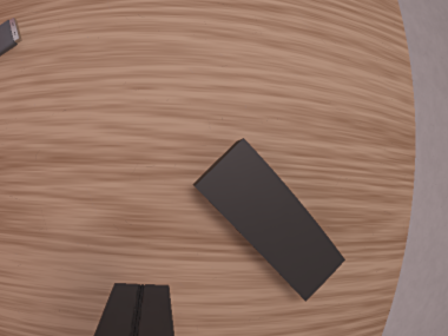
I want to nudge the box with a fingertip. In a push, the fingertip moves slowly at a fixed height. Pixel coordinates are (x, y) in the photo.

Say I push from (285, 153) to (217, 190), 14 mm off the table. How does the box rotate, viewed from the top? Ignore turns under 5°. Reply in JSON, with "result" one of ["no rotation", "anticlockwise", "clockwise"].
{"result": "anticlockwise"}

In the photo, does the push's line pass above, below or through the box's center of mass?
Above it

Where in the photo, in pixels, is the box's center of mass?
(275, 224)

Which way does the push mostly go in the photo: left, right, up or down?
left
